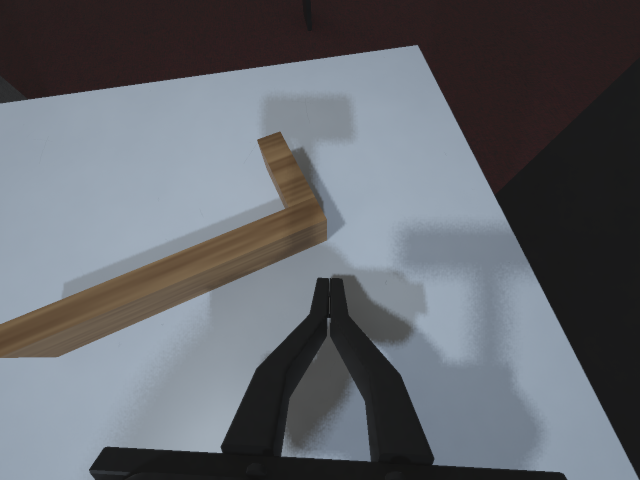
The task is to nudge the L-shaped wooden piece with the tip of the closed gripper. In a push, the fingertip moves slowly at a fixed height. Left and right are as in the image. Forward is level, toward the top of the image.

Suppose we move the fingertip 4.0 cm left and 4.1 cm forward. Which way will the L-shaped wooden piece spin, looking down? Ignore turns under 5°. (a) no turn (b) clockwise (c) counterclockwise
c
